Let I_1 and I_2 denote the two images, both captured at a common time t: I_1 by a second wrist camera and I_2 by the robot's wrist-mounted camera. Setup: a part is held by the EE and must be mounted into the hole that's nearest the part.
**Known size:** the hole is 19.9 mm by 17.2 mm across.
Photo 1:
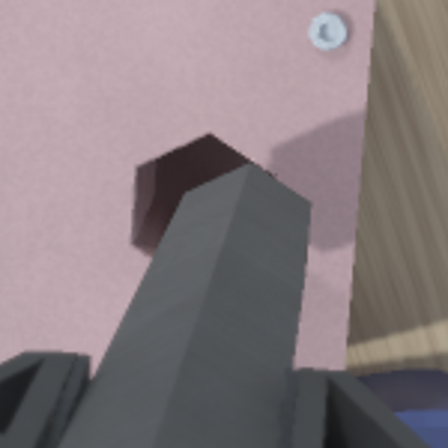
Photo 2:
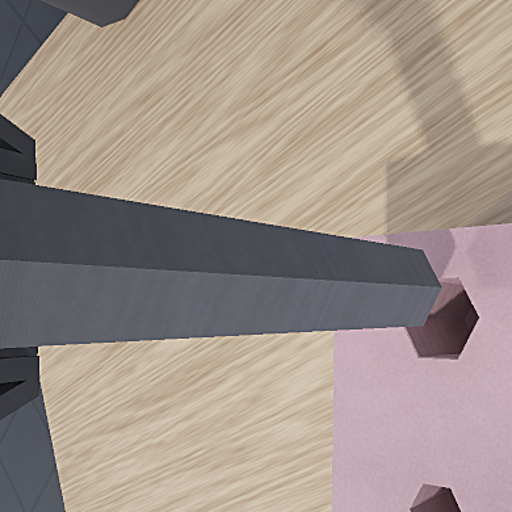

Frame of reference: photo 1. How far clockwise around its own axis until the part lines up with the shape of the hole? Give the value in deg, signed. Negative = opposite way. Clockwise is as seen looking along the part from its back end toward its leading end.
0
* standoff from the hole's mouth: 11.8 mm
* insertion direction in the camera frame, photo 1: [-0.13, -0.18, 0.98]
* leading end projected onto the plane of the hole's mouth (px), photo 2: (436, 292)
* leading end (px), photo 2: (404, 288)

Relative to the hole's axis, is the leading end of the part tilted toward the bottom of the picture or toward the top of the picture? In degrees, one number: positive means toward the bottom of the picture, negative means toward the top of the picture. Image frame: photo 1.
-1
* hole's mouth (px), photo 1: (204, 211)
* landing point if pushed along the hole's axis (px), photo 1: (249, 210)
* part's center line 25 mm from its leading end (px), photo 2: (315, 283)
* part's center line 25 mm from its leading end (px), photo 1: (228, 292)
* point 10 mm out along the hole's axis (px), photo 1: (199, 229)
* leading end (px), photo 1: (246, 232)

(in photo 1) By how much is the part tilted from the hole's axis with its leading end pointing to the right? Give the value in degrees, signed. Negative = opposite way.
2

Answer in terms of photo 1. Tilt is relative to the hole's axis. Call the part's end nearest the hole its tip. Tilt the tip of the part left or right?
Left
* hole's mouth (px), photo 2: (438, 317)
